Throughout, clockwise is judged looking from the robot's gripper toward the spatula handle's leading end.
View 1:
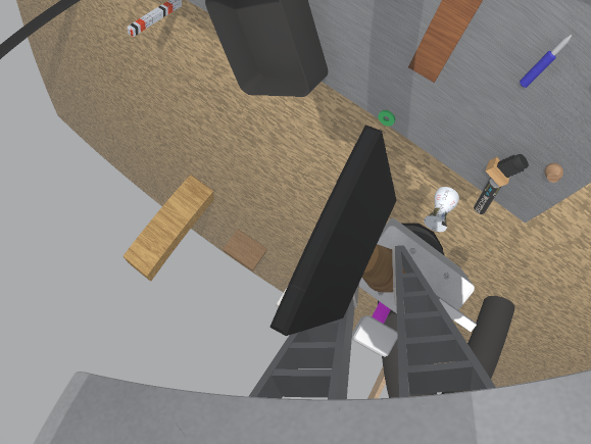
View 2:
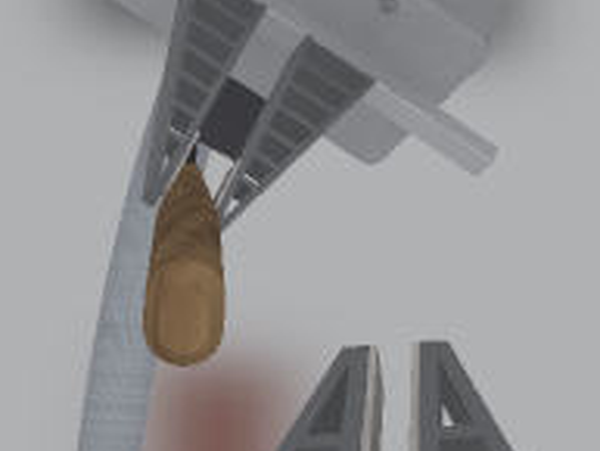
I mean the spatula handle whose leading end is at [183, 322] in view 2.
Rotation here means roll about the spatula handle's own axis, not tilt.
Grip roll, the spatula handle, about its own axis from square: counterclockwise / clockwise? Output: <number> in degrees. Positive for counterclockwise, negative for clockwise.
-28
